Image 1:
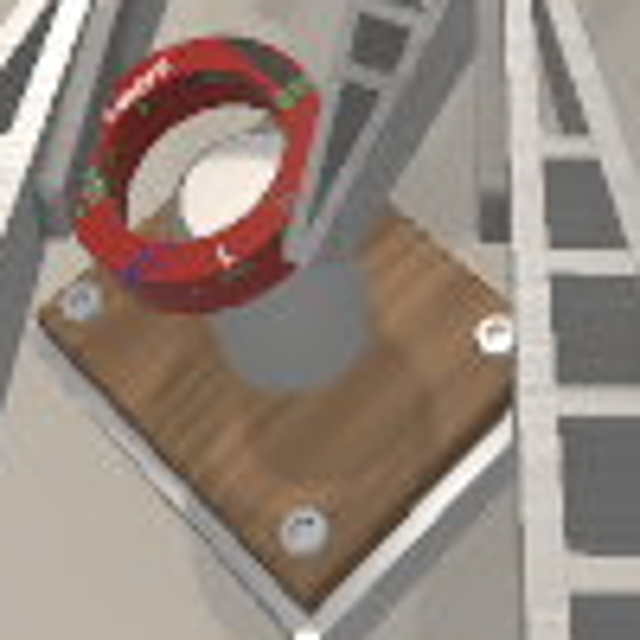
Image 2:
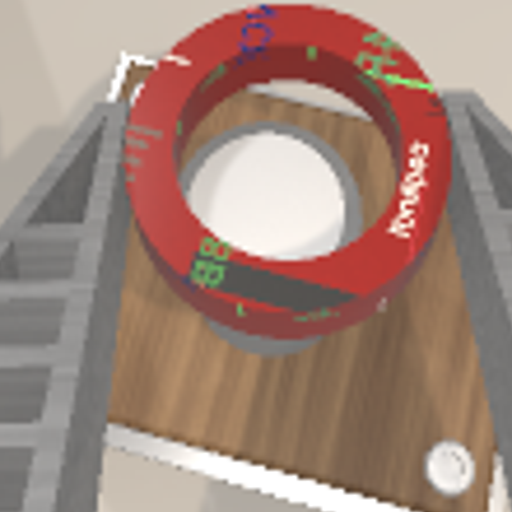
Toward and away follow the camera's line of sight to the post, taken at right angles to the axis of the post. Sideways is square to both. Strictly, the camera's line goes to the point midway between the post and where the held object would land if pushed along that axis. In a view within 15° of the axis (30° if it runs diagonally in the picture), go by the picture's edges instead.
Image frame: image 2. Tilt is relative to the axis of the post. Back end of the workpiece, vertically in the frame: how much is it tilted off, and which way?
7°, up
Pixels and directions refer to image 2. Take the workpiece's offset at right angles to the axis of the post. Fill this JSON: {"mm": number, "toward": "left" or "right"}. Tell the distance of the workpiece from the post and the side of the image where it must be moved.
{"mm": 2, "toward": "left"}
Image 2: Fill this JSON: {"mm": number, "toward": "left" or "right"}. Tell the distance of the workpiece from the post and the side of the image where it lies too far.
{"mm": 2, "toward": "right"}
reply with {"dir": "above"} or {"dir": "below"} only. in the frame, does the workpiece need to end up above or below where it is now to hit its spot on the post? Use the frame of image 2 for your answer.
{"dir": "below"}
